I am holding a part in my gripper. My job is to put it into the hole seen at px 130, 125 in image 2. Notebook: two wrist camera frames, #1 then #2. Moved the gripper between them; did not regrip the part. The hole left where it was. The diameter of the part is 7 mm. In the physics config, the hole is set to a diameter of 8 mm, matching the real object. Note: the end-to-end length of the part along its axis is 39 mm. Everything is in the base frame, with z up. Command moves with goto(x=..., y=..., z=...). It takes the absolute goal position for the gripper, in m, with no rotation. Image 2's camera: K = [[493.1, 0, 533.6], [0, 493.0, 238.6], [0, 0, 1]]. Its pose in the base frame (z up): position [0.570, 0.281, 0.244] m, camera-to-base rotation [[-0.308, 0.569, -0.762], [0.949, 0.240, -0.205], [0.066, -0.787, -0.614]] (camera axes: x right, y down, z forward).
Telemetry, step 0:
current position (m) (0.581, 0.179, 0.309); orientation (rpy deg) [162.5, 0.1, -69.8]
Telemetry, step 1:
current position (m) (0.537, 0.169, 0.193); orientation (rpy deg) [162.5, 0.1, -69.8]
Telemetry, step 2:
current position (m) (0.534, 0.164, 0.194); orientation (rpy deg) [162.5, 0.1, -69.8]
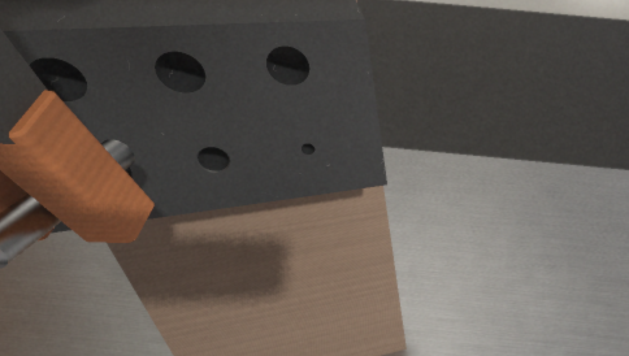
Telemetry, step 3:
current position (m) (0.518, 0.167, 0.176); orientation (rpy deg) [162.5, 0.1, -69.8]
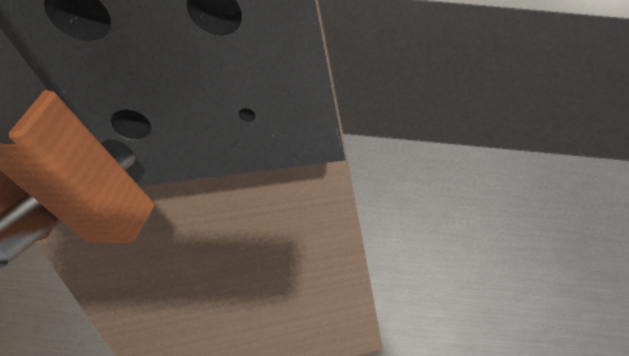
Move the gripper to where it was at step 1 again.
goto(x=0.537, y=0.169, z=0.193)
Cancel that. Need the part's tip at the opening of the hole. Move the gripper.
goto(x=0.508, y=0.158, z=0.176)
